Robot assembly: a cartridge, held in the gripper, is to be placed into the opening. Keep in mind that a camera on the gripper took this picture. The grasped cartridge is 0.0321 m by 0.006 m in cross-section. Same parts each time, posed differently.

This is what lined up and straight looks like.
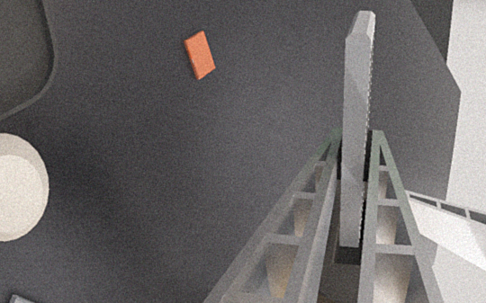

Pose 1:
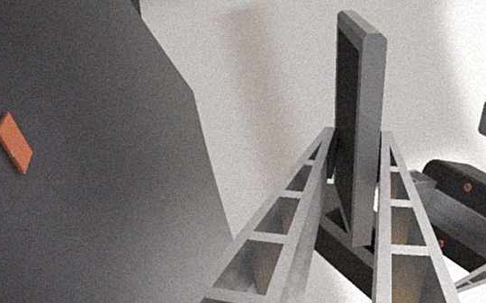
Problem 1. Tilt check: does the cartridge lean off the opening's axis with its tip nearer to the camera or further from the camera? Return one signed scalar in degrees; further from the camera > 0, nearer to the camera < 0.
0
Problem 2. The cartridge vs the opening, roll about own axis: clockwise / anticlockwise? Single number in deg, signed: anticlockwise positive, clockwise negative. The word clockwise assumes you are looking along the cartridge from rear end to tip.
-28
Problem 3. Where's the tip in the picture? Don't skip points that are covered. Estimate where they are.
(350, 217)

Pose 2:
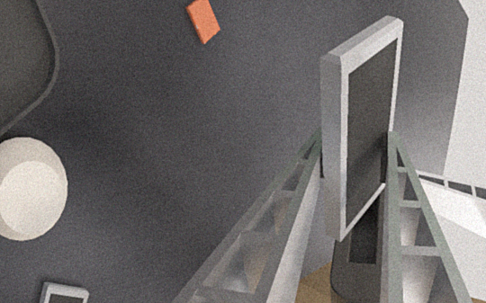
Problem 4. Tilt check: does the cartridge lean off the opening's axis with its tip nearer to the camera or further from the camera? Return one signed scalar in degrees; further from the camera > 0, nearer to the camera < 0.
-2
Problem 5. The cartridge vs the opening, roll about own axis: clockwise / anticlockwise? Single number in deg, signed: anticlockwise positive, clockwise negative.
-27
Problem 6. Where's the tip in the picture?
(357, 210)

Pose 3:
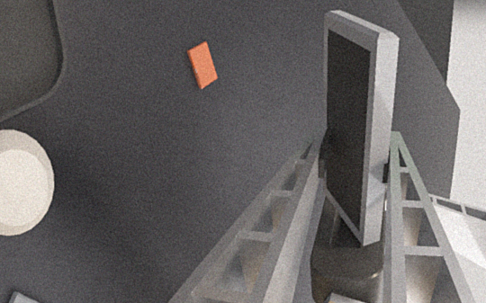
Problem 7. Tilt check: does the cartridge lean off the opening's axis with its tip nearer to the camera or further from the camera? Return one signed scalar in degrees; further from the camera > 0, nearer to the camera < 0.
3
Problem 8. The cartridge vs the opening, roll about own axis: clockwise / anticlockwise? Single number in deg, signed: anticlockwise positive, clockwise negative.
32
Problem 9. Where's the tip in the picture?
(349, 217)

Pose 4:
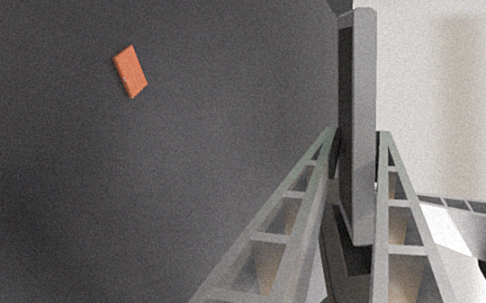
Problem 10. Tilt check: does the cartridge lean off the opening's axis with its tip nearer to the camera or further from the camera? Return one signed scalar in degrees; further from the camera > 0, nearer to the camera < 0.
-15
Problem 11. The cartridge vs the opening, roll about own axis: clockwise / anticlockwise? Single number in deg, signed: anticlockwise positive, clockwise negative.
0
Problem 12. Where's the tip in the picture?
(353, 224)

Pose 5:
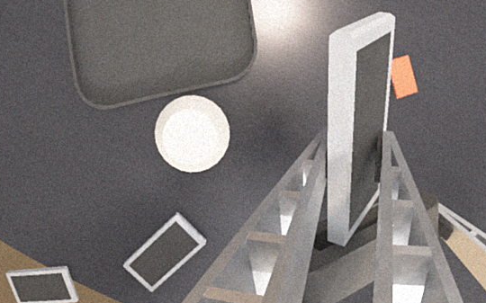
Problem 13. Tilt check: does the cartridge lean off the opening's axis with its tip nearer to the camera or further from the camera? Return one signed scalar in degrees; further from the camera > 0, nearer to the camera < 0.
10
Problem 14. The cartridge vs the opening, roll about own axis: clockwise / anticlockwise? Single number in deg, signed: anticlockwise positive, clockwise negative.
27
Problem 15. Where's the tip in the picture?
(355, 217)

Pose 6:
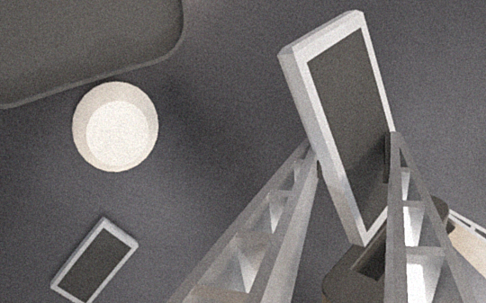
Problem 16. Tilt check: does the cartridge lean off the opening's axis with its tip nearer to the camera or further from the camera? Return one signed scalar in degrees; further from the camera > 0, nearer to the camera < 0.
3
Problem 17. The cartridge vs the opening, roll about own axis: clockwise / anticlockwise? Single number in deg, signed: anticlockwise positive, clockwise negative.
-3
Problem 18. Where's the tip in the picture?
(382, 215)

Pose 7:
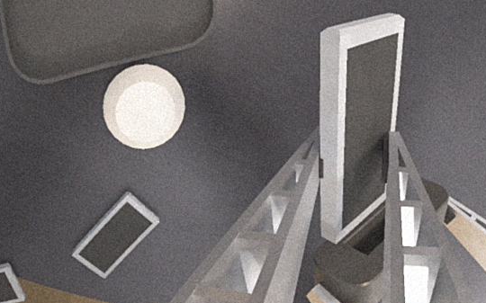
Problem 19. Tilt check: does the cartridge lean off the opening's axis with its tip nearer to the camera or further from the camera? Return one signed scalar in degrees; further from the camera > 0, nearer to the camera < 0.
-1
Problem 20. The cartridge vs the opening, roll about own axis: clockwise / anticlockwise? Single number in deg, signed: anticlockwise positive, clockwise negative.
1
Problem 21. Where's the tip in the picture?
(356, 218)
